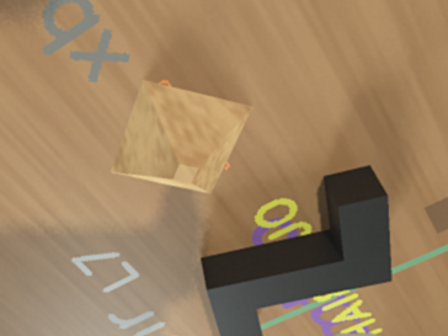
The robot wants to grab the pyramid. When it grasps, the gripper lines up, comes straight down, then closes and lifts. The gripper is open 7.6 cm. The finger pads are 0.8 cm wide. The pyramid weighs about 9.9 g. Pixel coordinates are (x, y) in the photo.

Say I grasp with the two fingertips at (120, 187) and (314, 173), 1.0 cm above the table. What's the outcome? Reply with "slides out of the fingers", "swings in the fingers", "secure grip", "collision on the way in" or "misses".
slides out of the fingers
